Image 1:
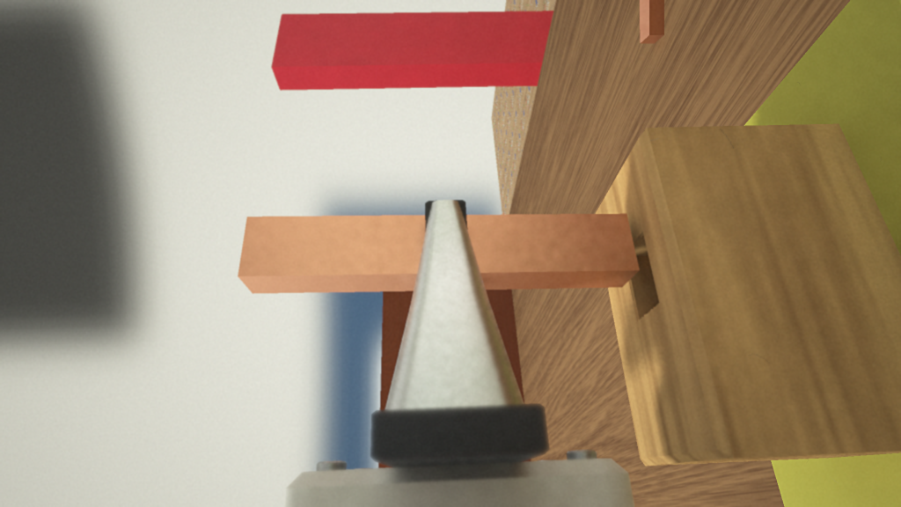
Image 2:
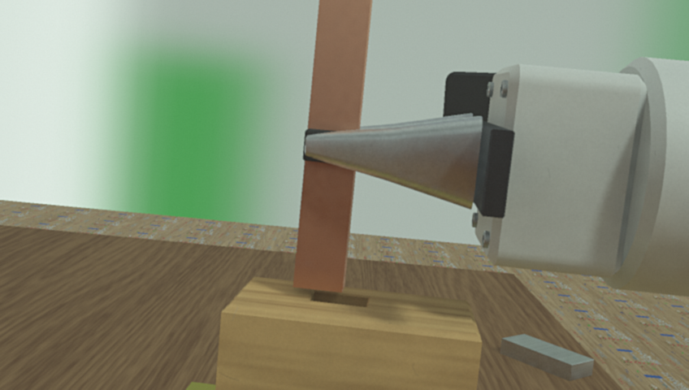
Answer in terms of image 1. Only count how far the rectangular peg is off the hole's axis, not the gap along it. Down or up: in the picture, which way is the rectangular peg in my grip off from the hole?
up
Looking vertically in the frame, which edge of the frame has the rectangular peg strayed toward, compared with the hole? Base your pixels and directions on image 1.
The top edge
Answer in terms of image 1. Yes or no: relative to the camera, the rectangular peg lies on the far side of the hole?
Yes
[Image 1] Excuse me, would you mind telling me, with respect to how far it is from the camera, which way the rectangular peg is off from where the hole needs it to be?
Too far from the camera
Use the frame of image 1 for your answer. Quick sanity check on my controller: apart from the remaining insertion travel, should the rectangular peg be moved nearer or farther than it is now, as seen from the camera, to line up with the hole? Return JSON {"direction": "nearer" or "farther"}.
{"direction": "nearer"}
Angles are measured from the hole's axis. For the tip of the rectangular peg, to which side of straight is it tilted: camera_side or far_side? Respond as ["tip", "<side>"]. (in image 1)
["tip", "far_side"]
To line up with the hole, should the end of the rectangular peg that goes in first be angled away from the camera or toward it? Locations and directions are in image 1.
toward
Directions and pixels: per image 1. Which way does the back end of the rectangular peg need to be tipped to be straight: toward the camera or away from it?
The back end needs to be tipped away from the camera.
